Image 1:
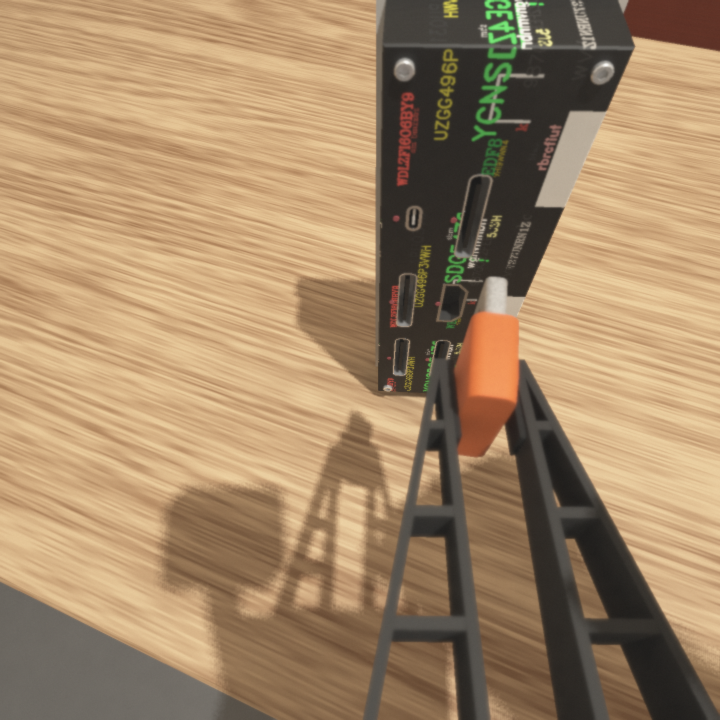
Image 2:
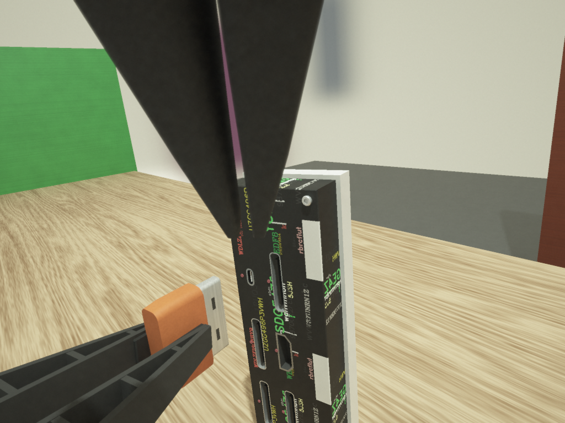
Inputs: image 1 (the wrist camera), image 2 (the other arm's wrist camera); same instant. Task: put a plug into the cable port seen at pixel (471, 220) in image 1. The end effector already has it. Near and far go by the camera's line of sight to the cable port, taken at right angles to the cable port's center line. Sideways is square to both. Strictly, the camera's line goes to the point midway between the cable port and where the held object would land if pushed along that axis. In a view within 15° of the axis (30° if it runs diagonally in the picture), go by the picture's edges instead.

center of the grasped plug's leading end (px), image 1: (482, 318)
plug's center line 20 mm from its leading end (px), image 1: (479, 383)
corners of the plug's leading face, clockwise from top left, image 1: (486, 275), (508, 278), (479, 352), (461, 350)
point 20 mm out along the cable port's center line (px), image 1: (474, 267)
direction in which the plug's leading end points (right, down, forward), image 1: [0.16, -0.86, 0.48]
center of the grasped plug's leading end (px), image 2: (221, 311)
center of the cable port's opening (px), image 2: (277, 283)
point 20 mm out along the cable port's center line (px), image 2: (256, 300)
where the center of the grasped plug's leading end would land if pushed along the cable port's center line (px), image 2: (275, 269)
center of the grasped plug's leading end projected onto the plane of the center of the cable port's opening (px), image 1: (474, 200)
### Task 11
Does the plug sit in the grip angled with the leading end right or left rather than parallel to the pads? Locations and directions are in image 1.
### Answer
right
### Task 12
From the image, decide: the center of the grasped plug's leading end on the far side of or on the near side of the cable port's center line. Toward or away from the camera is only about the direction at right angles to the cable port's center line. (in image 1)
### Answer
near side
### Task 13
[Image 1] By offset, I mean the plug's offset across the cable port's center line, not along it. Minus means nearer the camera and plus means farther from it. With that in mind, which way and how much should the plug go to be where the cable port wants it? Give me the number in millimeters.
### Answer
+8 mm
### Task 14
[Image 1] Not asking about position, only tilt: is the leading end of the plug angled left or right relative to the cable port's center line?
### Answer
right
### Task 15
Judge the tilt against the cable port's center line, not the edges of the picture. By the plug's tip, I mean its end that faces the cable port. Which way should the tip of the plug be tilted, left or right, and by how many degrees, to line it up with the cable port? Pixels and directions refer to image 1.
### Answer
Left, 6 degrees
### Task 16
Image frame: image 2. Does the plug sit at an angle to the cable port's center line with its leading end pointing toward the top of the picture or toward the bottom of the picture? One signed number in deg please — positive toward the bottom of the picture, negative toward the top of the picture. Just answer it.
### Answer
+4
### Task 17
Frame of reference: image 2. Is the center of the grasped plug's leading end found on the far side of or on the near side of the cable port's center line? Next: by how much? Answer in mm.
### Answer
5 mm to the near side
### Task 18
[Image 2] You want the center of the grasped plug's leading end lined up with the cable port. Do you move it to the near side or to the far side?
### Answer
far side
